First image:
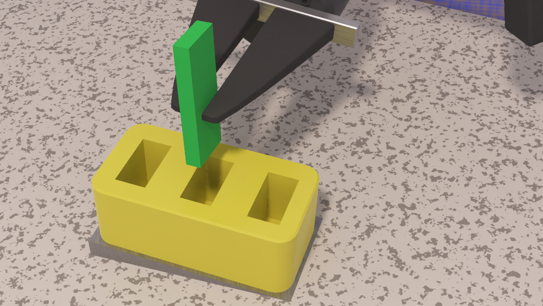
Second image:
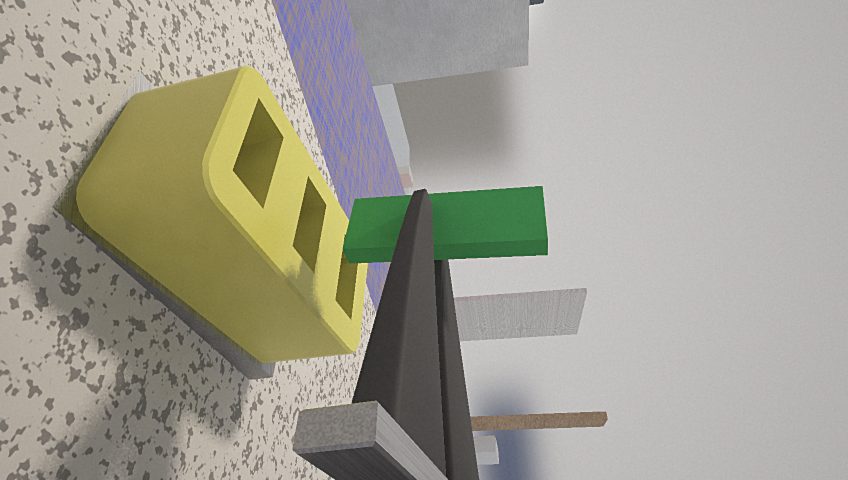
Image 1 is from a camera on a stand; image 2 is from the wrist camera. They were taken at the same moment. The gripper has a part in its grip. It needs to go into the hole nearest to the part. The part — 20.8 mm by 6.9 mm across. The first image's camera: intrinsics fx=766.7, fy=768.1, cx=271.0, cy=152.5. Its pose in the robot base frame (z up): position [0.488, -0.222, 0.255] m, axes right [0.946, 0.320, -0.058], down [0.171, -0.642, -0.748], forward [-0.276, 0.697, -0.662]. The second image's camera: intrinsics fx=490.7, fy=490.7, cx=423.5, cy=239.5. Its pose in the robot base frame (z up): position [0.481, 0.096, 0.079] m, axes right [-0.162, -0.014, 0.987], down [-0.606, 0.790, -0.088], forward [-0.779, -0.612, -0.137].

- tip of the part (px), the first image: [204, 152]
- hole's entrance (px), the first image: [207, 179]
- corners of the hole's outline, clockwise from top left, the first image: [204, 155], [234, 162], [210, 206], [179, 197]
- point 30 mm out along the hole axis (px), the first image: [206, 128]
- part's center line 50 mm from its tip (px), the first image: [194, 52]
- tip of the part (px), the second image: [351, 230]
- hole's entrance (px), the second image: [311, 223]
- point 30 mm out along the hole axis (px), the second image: [402, 208]
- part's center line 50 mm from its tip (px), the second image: [515, 221]
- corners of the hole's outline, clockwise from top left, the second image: [308, 175], [326, 204], [314, 273], [292, 246]
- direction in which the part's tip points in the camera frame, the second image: [-0.98, 0.05, 0.19]
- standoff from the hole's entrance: 13.1 mm
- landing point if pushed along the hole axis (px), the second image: [313, 236]
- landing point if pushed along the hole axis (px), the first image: [204, 173]
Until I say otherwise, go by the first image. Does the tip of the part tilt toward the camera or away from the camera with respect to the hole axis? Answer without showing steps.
toward
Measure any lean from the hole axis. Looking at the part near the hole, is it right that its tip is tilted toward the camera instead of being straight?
Yes
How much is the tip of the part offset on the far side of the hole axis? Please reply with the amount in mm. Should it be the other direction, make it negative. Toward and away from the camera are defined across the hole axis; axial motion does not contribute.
4.0
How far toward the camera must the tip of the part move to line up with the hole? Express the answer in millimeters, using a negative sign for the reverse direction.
4.0
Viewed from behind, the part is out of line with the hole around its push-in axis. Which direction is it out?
Clockwise
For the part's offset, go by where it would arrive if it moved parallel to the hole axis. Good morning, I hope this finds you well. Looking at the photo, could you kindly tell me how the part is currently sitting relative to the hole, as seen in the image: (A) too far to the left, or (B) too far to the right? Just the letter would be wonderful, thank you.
A
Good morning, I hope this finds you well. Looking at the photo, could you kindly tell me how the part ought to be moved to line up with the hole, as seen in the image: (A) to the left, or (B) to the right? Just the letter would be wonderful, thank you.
B
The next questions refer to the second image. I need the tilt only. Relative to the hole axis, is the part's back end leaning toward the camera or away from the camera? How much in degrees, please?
away, 1 deg
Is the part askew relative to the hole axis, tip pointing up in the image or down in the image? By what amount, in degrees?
up, 6 deg
